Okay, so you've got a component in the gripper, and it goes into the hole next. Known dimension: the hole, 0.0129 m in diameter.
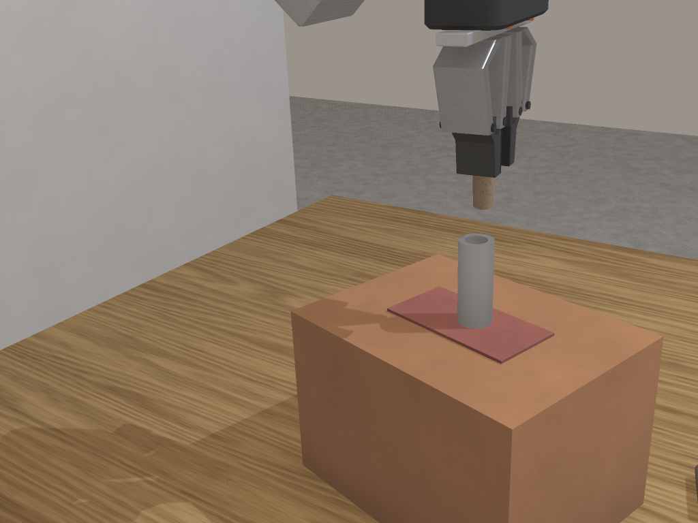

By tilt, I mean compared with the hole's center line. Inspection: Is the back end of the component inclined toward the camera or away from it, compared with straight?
The back end is inclined 6° toward the camera.

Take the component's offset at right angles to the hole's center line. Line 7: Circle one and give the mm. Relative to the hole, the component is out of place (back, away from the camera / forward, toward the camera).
Back, away from the camera, 8.0 mm

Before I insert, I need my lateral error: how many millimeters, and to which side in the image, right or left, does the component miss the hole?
3.2 mm, right
